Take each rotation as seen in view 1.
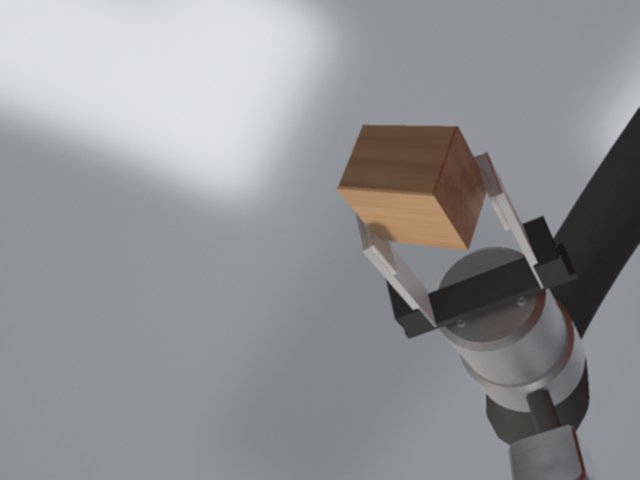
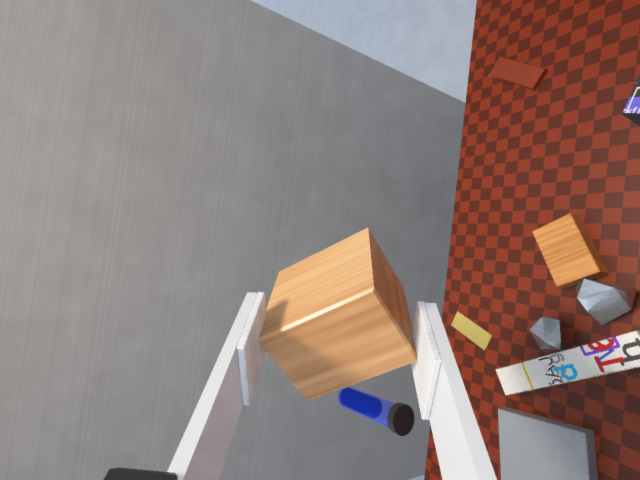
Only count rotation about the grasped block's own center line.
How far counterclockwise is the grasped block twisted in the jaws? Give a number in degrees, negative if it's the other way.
-32
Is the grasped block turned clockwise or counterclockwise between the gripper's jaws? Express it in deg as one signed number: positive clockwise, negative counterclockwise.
32
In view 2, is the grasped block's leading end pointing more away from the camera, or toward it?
away
